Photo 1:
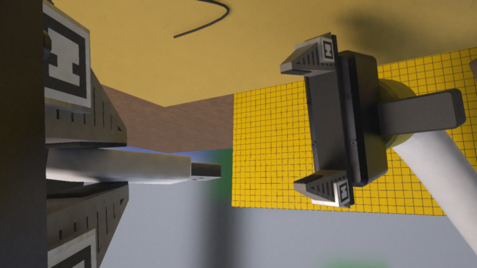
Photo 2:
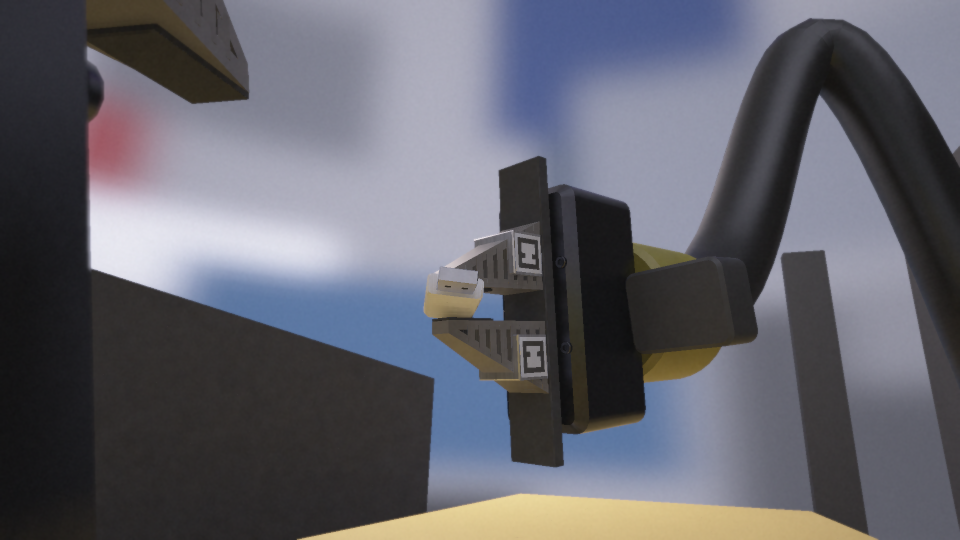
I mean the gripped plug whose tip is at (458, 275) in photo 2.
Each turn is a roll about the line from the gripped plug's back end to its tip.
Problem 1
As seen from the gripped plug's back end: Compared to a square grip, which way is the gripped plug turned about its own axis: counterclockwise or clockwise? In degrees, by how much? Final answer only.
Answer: 8.5° counterclockwise
